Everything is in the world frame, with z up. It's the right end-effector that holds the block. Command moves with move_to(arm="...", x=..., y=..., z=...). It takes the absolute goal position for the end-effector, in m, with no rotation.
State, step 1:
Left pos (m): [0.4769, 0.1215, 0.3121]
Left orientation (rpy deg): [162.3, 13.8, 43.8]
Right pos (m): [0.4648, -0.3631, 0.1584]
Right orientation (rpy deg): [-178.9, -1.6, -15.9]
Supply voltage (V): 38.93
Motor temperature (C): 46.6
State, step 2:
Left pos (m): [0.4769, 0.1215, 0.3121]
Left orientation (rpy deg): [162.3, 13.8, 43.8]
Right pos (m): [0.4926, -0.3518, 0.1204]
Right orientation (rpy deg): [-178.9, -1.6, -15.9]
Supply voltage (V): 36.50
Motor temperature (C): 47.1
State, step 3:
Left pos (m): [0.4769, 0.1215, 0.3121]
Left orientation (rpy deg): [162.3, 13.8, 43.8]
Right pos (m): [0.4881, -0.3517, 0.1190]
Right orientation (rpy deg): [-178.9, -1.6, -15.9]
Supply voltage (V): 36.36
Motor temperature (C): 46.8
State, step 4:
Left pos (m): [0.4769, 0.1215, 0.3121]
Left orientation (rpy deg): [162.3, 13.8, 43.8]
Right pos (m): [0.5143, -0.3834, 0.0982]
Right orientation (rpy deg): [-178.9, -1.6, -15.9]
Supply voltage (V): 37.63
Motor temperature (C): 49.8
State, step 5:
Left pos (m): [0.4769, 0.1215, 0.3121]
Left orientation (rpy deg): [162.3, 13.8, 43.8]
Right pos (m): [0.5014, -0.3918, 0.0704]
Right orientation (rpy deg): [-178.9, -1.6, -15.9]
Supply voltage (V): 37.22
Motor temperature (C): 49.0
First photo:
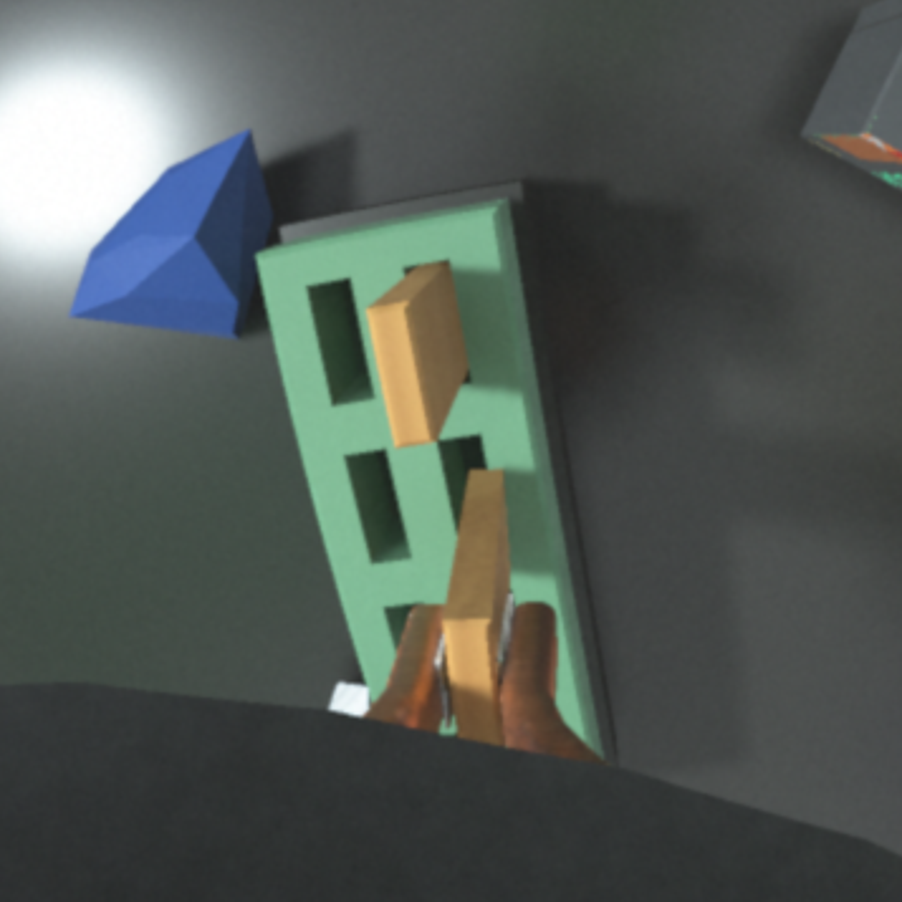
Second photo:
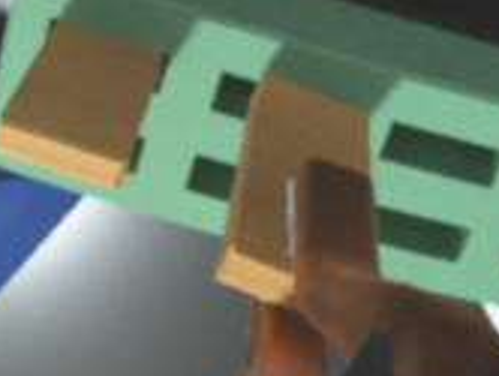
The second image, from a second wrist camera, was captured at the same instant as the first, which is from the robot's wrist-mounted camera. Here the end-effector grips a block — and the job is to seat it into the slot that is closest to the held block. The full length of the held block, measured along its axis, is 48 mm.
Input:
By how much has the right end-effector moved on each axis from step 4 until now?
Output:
[-0.0129, -0.0084, -0.0278]
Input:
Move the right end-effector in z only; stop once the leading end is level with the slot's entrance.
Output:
move_to(arm="right", x=0.5014, y=-0.3918, z=0.0700)
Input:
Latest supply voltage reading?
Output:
37.22 V
